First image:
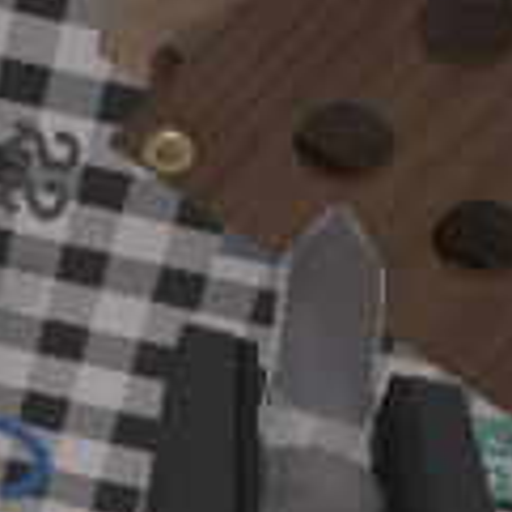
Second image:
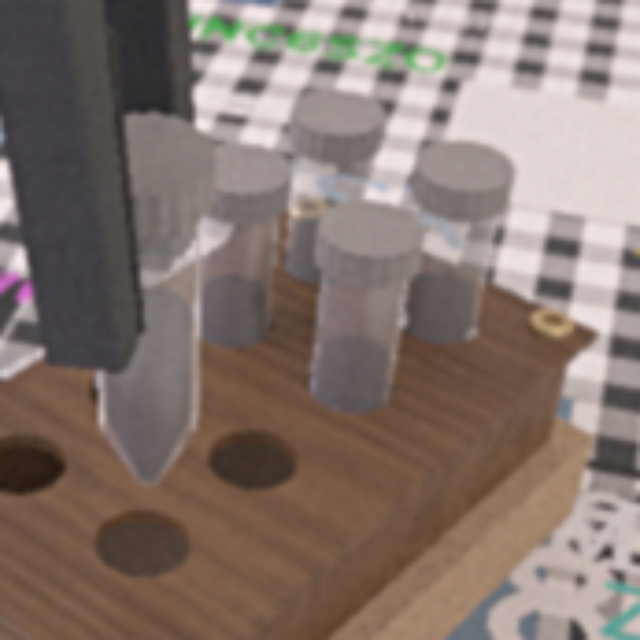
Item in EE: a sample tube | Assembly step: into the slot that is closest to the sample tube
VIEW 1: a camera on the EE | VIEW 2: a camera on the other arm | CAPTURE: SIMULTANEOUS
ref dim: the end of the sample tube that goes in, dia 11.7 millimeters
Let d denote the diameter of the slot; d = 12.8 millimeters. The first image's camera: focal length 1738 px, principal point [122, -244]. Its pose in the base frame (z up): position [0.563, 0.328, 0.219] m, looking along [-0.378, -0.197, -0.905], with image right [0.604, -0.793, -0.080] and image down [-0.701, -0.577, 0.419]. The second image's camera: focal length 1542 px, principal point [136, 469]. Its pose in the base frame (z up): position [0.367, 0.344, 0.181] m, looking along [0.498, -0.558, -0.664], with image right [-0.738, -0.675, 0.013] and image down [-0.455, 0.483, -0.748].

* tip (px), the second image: [149, 477]
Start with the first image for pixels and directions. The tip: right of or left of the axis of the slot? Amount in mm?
left, 1 mm
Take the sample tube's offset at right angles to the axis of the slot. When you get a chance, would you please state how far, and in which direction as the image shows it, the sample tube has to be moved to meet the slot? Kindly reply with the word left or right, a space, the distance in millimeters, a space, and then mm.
right 1 mm
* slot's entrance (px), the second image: [142, 542]
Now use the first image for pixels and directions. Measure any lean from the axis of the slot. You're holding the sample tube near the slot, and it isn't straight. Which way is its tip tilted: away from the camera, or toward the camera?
away
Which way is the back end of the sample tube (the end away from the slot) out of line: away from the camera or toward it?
Toward it
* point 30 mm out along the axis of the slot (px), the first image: [354, 314]
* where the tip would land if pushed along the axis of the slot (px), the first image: [336, 148]
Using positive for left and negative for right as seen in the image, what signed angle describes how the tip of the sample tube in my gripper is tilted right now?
-5.4°
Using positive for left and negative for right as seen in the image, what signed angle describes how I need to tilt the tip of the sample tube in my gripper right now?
5.4°
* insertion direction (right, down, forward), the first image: [0.08, -0.42, 0.90]
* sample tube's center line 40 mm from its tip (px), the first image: [313, 472]
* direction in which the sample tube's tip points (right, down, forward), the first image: [0.18, -0.40, 0.90]
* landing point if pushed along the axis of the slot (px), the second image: [147, 548]
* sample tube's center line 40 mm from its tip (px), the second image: [146, 223]
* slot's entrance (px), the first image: [344, 144]
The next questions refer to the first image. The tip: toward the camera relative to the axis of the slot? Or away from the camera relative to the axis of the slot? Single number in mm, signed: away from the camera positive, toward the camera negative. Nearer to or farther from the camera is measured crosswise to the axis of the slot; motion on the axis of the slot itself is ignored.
1
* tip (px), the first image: [339, 213]
